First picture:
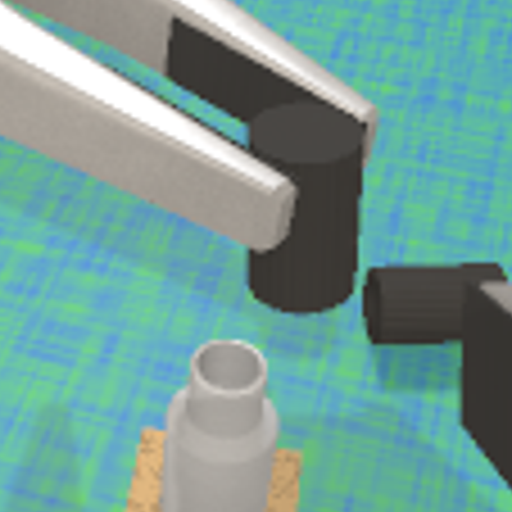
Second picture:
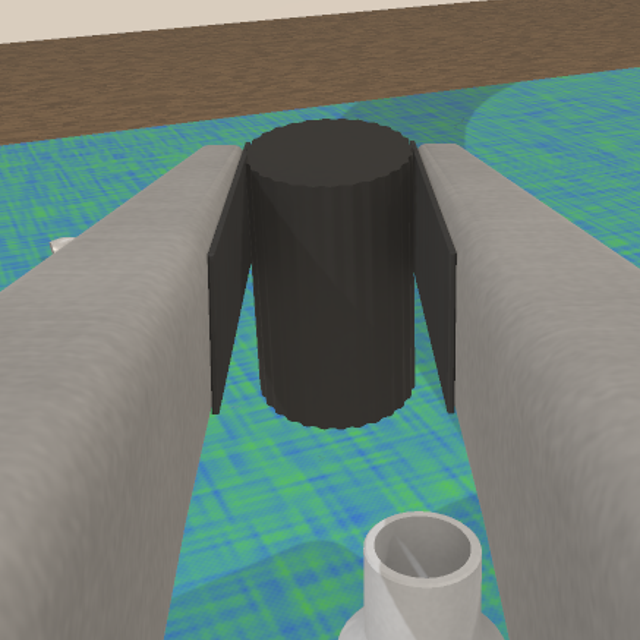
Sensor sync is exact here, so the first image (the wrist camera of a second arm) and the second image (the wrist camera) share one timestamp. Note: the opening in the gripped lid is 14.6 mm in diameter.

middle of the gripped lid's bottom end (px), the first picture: (301, 280)
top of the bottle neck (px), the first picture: (229, 365)
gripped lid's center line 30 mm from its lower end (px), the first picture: (305, 135)
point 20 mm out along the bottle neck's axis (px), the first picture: (238, 286)
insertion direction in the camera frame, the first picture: [-0.02, 0.75, 0.66]
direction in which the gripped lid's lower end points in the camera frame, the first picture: [0.06, 0.81, 0.58]
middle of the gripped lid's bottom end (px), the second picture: (337, 379)
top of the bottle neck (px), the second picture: (422, 545)
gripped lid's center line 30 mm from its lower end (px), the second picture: (328, 155)
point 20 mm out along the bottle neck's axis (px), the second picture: (422, 394)
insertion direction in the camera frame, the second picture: [0.02, 0.97, 0.23]
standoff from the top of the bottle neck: 0.019 m
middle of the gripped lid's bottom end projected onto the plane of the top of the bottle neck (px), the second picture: (339, 514)
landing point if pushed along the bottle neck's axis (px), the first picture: (289, 353)
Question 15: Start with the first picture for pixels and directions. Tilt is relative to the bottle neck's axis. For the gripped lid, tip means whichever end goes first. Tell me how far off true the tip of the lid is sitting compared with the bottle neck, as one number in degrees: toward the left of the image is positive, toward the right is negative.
-6°
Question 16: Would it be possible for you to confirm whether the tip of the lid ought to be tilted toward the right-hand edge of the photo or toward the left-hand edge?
It ought to be tilted toward the left-hand edge.
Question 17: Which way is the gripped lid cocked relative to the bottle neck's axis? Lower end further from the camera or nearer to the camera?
nearer
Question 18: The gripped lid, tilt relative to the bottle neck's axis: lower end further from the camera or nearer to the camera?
nearer
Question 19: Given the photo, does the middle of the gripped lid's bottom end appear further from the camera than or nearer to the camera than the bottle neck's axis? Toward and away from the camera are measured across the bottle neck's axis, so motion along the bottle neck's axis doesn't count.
further
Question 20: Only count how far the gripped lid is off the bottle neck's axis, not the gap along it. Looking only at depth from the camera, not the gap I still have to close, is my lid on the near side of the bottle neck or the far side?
It's on the far side.
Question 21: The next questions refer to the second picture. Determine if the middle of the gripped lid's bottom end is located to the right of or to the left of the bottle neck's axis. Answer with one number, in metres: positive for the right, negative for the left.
-0.010
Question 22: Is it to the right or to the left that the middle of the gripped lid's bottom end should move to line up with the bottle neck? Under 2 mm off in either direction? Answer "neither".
right
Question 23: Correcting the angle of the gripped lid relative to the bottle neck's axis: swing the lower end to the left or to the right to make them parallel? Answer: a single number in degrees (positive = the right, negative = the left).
-1
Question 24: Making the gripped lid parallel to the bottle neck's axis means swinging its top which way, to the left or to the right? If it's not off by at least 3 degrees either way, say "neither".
neither
